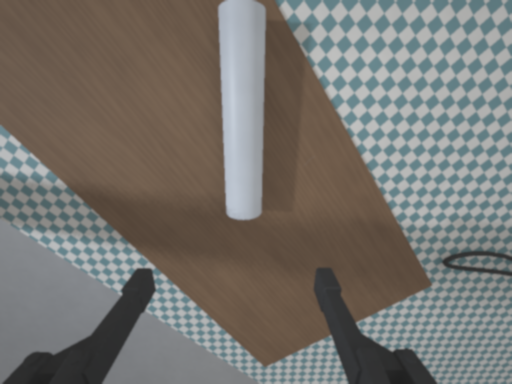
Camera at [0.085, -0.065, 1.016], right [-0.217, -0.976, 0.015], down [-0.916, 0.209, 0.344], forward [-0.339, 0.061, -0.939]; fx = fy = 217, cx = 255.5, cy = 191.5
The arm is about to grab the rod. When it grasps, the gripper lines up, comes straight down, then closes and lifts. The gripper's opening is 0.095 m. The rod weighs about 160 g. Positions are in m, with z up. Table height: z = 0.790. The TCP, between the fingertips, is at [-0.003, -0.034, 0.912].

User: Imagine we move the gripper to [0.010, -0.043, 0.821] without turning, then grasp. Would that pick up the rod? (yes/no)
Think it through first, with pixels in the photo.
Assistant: Open fingertips: [197, 198] and [296, 199]
Their height above the table: 0.031 m
Way in: clear.
The fingers overlap it by 0.006 m from their tips.
They meet a corner or a slope.
That's too steep for friction to hold.
Answer: no
